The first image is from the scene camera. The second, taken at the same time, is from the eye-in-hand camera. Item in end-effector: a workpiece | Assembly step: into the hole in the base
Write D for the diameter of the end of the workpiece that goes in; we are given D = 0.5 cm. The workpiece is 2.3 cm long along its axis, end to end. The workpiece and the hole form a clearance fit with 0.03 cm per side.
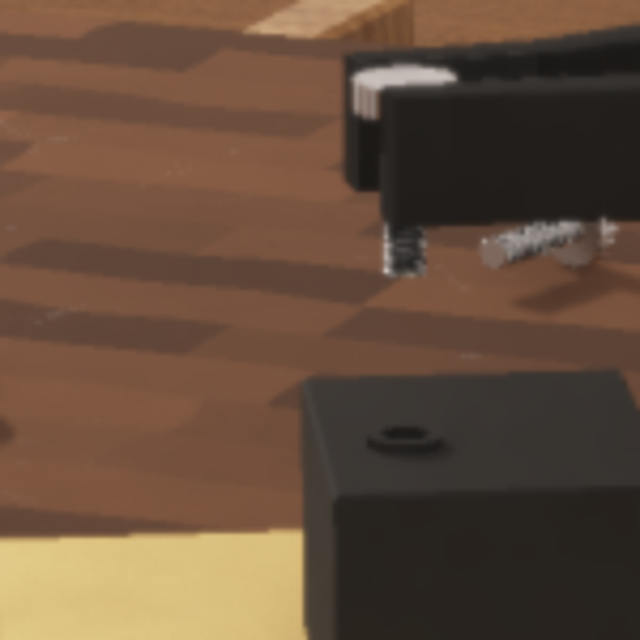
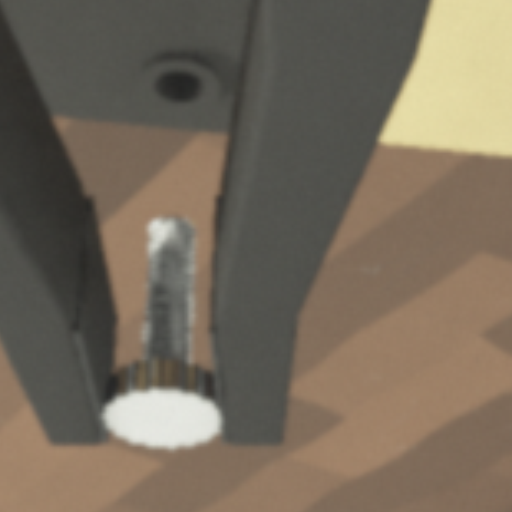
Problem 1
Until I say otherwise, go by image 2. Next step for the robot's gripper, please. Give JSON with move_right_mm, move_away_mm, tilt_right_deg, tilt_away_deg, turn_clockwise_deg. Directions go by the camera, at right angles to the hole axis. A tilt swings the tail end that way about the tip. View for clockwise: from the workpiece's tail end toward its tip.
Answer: {"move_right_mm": -0.2, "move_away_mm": 0.0, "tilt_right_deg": 0, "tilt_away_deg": 0, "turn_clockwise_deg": 0}

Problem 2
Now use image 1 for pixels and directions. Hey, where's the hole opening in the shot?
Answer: x=405, y=433

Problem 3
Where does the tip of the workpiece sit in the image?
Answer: x=405, y=272

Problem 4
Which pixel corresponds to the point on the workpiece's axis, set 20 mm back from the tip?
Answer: x=405, y=104

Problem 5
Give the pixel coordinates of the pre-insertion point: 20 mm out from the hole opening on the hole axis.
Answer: x=404, y=267

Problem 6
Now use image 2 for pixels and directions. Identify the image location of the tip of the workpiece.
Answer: x=173, y=228

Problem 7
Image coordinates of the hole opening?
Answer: x=179, y=86

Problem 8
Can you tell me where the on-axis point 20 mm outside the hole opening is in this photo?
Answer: x=171, y=233

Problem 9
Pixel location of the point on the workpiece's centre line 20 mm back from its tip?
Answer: x=165, y=392

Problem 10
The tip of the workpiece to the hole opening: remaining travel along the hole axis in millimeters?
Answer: 19.4 mm

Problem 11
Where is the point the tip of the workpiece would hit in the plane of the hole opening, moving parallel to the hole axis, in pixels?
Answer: x=181, y=86

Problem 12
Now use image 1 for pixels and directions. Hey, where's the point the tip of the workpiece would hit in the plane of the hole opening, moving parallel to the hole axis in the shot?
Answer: x=405, y=433
